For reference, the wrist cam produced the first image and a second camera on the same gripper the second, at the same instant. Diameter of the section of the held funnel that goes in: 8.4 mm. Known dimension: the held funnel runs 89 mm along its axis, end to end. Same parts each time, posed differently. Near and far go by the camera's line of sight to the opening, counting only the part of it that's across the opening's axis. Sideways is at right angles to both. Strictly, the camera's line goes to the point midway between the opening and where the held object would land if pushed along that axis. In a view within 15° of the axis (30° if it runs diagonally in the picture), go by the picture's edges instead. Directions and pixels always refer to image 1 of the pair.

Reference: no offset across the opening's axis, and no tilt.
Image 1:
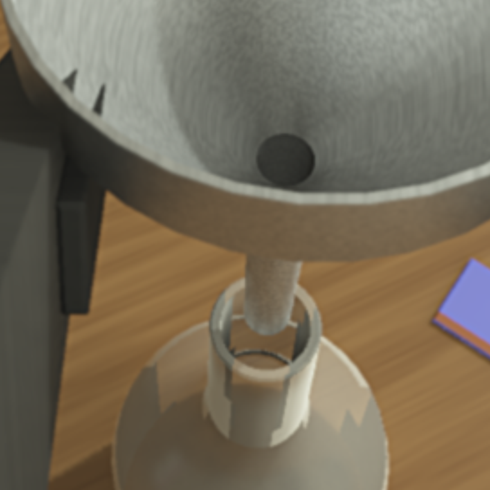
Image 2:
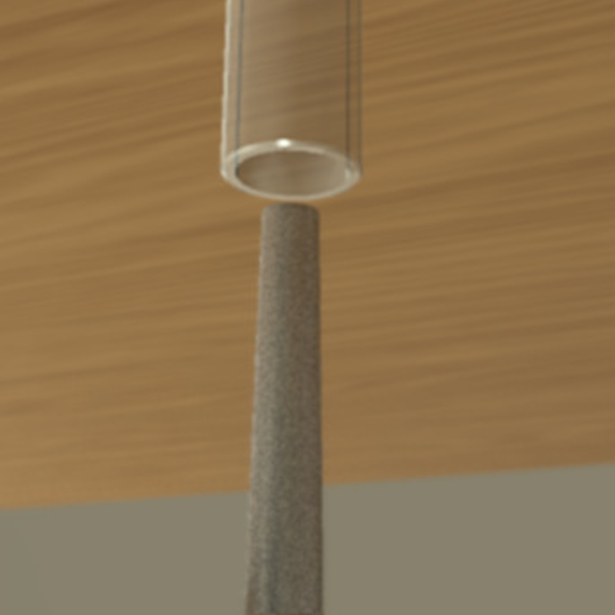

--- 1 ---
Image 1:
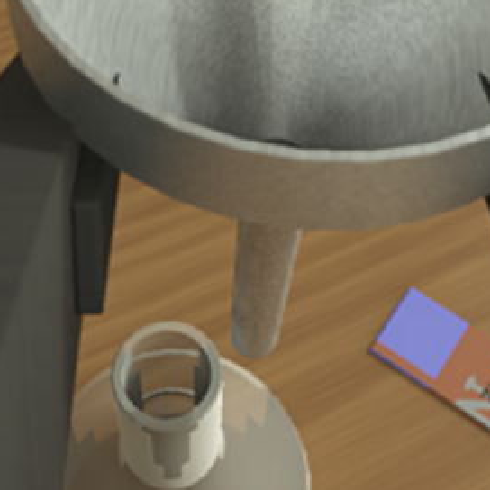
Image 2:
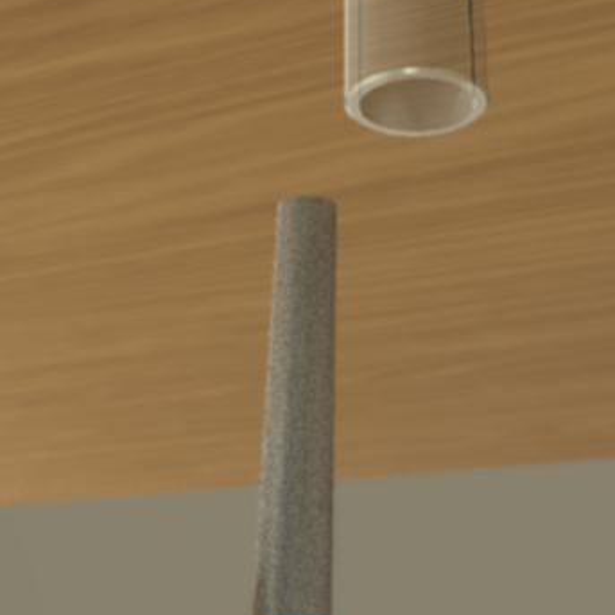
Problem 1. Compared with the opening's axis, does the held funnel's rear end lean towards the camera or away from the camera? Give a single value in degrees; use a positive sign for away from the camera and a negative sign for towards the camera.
4
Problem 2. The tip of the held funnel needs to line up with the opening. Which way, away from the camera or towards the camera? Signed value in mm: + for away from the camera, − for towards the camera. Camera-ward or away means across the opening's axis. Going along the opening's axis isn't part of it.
-1.5
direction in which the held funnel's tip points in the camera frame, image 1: [-0.04, 0.64, 0.76]

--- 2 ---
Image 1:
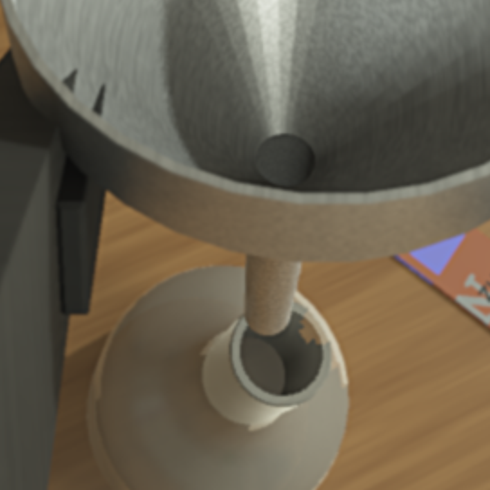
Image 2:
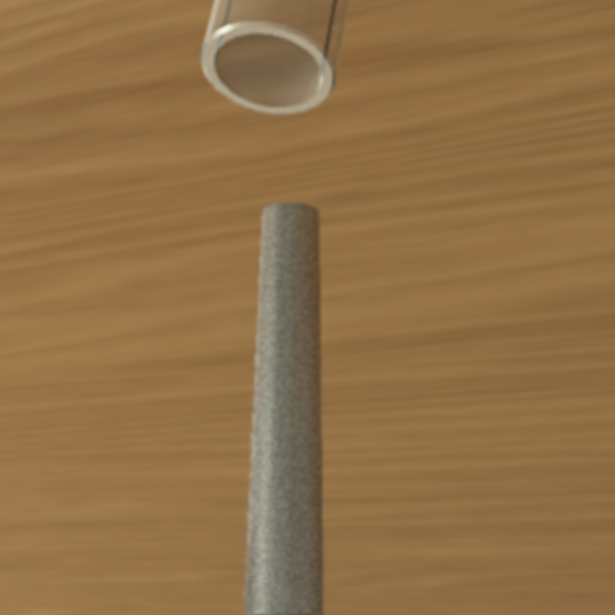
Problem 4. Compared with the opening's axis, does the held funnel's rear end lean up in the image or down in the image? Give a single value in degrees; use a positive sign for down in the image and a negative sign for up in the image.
-13
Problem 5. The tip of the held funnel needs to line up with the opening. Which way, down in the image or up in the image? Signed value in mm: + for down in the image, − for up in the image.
3.0
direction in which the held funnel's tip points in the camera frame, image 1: [-0.01, 0.59, 0.81]

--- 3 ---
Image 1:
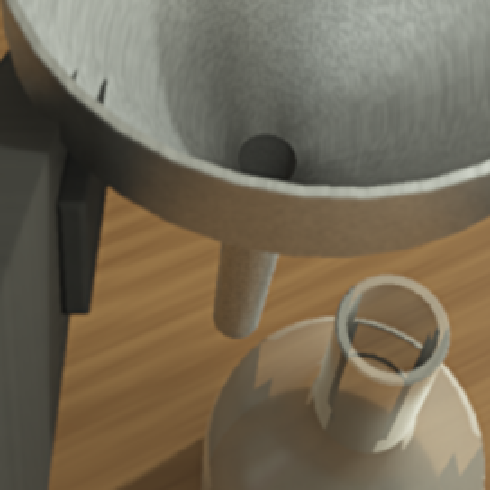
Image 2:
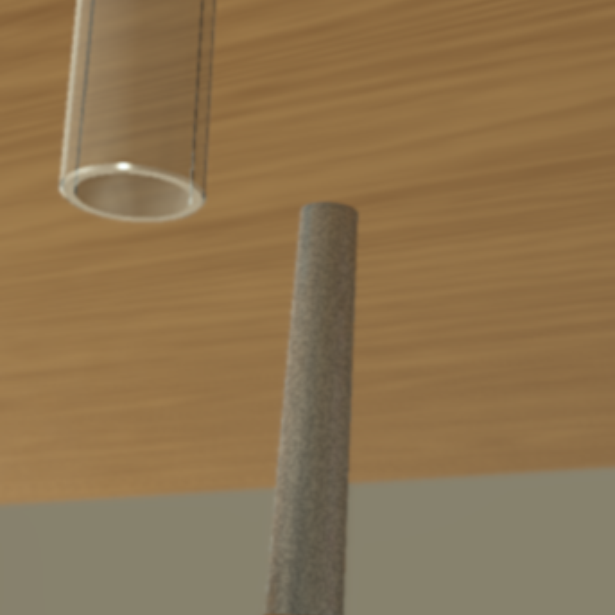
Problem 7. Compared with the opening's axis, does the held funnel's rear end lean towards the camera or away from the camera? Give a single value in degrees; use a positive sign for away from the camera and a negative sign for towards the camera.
1
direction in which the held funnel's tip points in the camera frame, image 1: [-0.07, 0.60, 0.80]

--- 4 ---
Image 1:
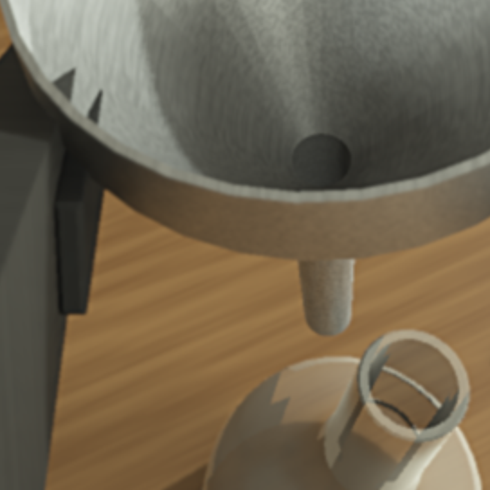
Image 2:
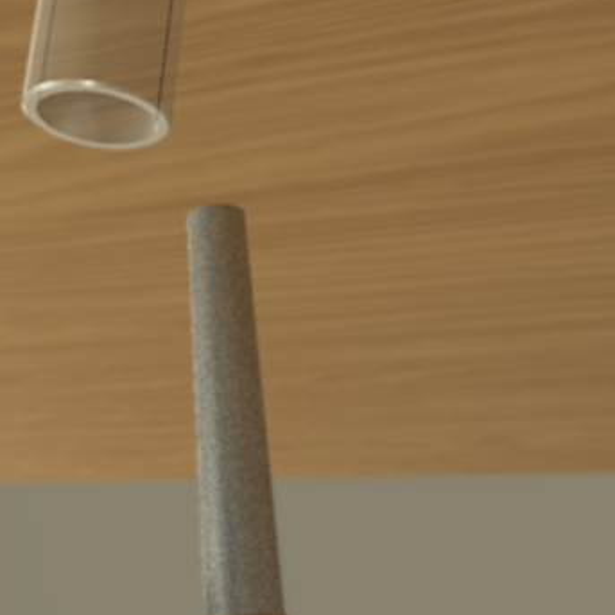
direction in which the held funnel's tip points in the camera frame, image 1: [0.09, 0.59, 0.80]

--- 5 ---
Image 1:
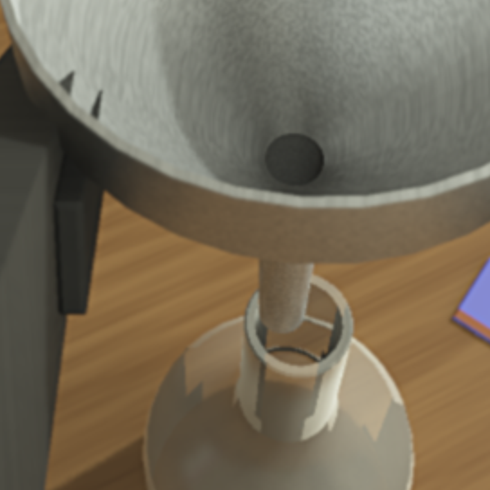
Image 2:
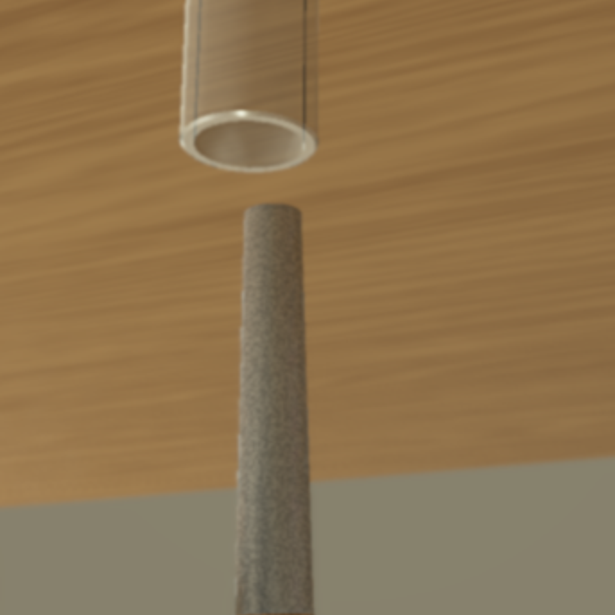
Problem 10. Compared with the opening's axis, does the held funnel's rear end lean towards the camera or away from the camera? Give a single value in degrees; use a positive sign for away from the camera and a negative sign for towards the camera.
0
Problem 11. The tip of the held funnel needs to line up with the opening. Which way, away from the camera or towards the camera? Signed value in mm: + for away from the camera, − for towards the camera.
2.6
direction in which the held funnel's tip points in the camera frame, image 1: [0.01, 0.59, 0.81]
